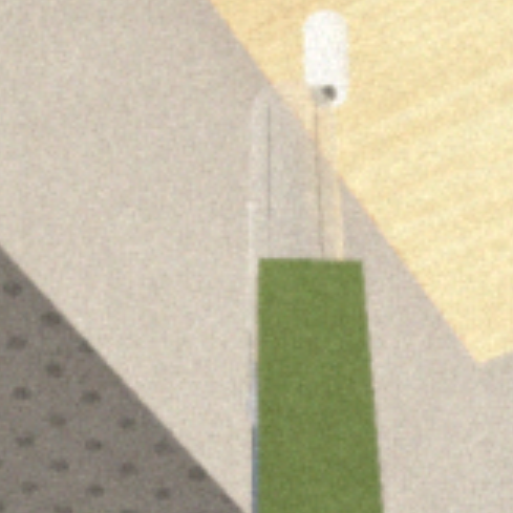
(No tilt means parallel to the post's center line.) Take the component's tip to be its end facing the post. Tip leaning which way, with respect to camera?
Away from the camera.
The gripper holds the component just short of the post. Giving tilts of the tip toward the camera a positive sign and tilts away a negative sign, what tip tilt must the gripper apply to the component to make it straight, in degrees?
+2°
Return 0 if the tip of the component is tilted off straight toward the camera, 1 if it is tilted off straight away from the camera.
1
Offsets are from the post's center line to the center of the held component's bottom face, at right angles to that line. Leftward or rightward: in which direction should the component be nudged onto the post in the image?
Rightward
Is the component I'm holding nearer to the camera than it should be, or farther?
It's farther than it should be.
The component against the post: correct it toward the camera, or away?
toward the camera
